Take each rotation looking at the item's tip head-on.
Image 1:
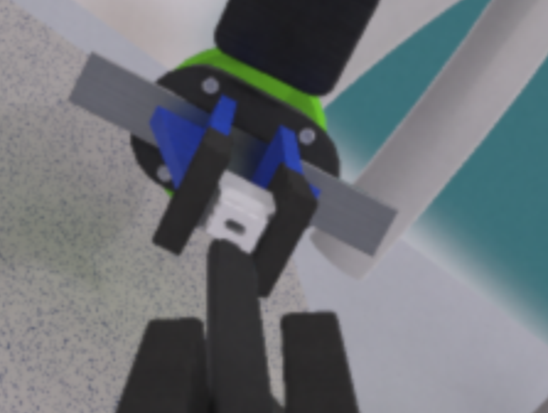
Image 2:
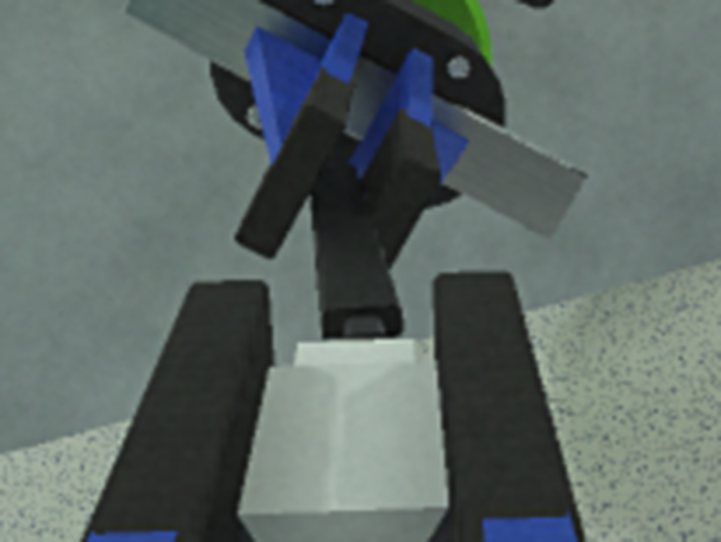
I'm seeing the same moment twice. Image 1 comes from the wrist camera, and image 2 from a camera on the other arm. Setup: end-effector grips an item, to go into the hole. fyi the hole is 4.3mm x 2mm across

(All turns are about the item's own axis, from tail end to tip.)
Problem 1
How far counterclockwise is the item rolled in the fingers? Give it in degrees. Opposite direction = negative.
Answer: 30.7
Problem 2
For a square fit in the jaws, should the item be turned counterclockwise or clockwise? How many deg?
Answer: Clockwise, 30.7°
